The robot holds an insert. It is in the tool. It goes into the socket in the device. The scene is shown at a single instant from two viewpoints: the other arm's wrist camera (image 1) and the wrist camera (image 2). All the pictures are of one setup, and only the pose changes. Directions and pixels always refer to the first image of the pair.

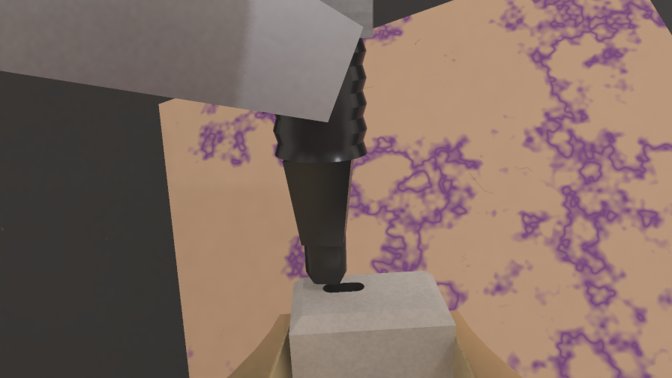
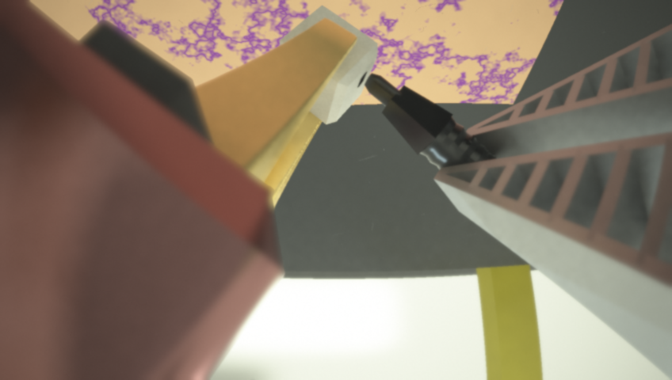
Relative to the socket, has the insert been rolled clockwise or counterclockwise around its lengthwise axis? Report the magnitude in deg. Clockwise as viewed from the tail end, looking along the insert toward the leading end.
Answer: Clockwise, 8.2°
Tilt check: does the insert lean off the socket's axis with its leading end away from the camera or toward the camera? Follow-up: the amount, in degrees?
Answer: Away, 1.0°
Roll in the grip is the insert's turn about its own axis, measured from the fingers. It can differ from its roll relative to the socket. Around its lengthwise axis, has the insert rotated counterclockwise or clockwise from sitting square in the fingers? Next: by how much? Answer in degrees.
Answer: Clockwise, 8.2°
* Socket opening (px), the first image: x=343, y=287
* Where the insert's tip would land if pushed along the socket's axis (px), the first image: x=327, y=289
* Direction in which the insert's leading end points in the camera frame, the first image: [0.03, 0.94, 0.33]

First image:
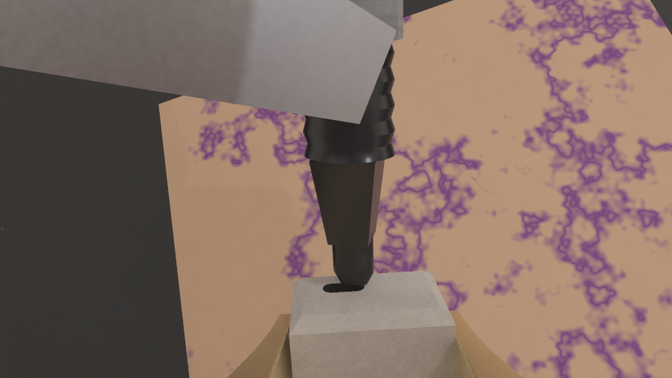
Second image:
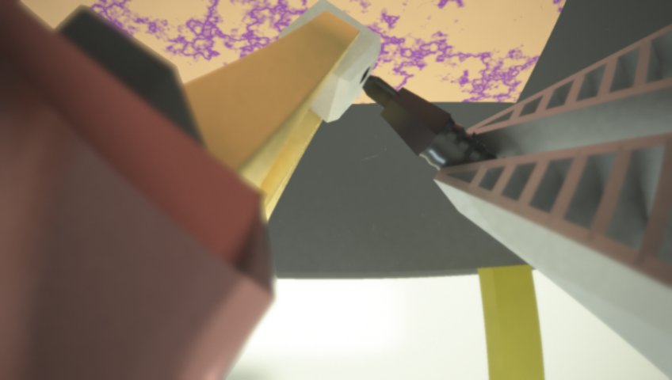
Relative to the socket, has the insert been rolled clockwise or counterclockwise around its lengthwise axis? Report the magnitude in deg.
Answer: Clockwise, 17.2°
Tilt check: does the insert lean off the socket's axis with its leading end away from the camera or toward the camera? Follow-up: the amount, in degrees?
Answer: Away, 0.2°
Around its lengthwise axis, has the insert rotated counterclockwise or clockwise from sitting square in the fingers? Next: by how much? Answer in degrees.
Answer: Clockwise, 17.2°
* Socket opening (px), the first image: x=343, y=287
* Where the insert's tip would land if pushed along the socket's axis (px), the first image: x=354, y=286
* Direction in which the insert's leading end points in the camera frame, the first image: [0.04, 0.95, 0.32]

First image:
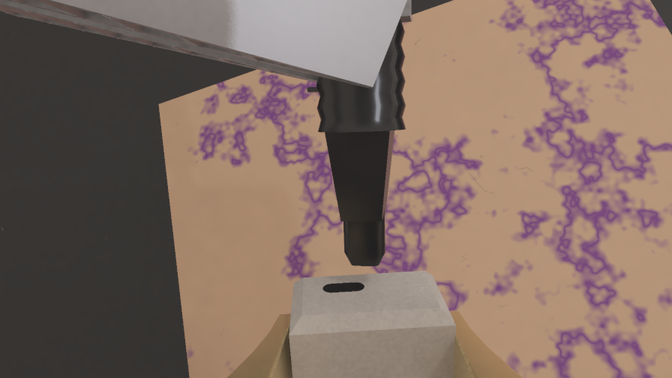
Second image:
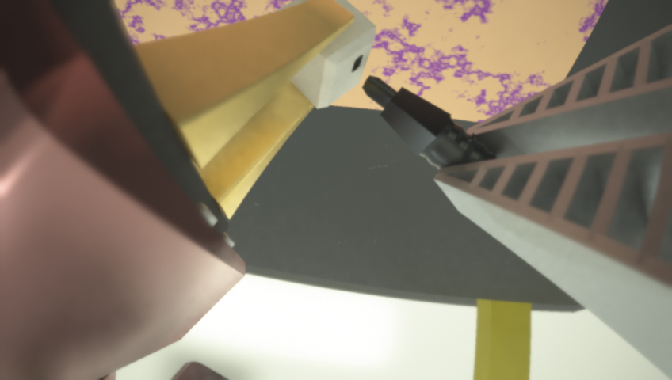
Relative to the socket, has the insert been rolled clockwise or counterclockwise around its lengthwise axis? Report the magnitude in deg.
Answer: Clockwise, 13.1°
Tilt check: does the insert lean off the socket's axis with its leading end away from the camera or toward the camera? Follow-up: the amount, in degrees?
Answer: Toward, 9.4°
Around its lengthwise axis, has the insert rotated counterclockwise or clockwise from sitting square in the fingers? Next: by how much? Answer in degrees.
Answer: Clockwise, 13.1°
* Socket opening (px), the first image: x=343, y=287
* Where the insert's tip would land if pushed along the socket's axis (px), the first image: x=365, y=285
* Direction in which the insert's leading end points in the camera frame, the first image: [0.03, 0.99, 0.15]

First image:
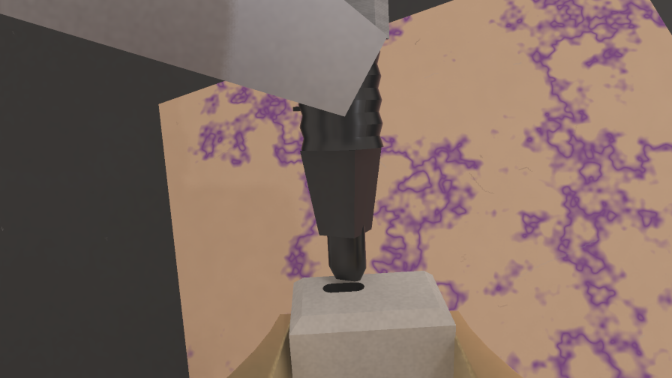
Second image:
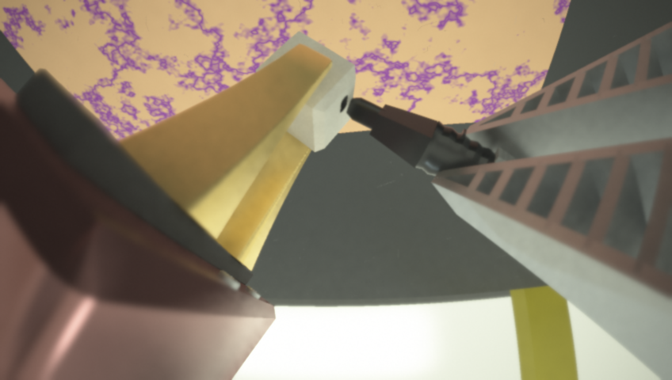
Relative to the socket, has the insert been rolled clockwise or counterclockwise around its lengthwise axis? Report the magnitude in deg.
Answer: Clockwise, 31.1°
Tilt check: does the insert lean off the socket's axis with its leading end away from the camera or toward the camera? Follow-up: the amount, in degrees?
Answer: Toward, 9.8°
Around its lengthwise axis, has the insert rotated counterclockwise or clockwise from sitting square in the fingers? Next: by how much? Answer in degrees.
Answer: Clockwise, 31.1°
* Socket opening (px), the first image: x=343, y=287
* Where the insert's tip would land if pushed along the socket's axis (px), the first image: x=348, y=284
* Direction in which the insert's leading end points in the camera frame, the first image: [0.05, 0.99, 0.15]

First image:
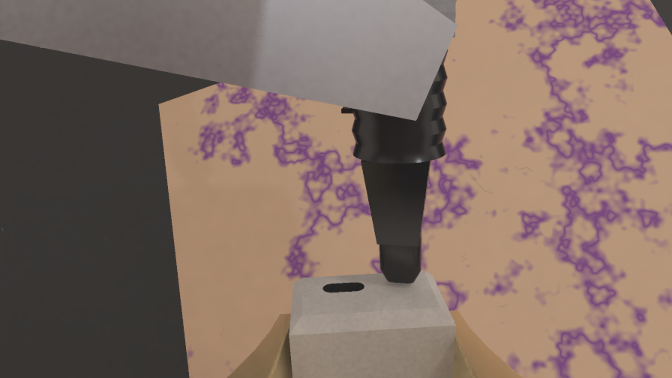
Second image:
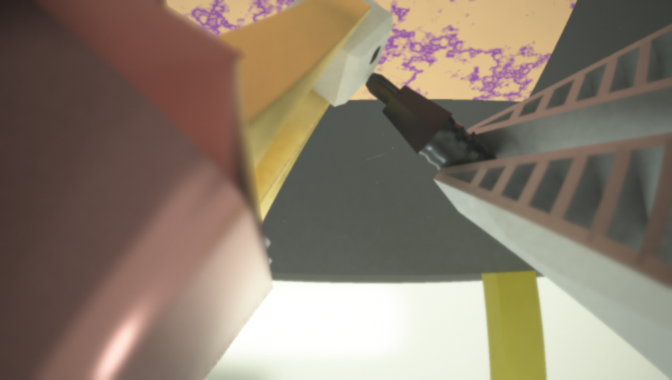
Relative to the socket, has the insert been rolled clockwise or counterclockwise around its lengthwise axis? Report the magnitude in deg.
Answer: Clockwise, 15.7°
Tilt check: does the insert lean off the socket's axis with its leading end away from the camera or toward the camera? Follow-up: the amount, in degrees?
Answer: Away, 1.9°
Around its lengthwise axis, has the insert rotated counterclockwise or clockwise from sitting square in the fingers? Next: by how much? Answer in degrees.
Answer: Clockwise, 15.7°
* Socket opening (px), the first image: x=343, y=287
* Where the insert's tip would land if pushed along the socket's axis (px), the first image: x=400, y=285
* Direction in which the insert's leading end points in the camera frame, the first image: [0.06, 0.94, 0.34]

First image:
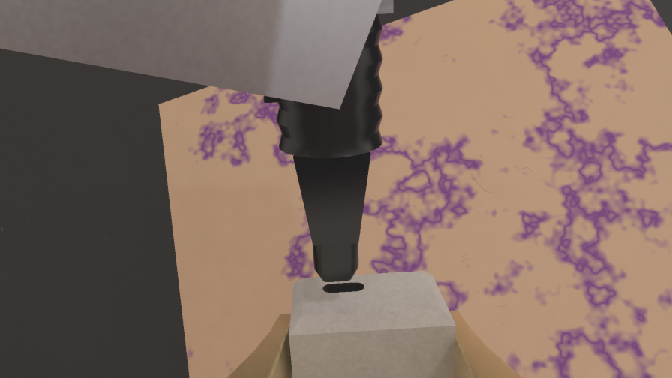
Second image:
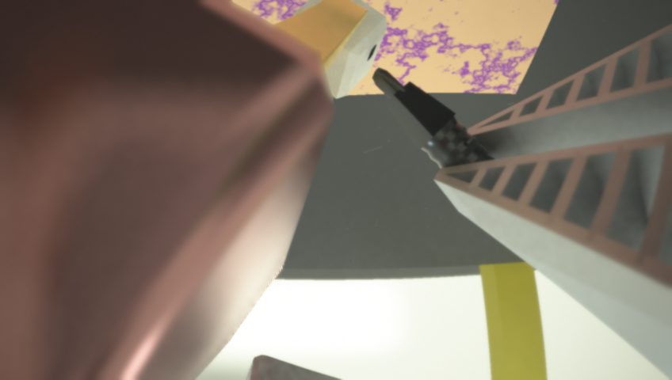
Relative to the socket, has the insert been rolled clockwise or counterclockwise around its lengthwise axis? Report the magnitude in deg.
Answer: 0.0°
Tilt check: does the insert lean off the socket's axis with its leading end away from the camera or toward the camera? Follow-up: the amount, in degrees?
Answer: Away, 7.0°
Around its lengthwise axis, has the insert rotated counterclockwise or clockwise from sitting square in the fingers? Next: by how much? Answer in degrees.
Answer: 0.0°
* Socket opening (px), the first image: x=343, y=287
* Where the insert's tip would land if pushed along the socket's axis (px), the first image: x=338, y=304
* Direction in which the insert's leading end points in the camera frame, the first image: [0.04, 0.90, 0.43]
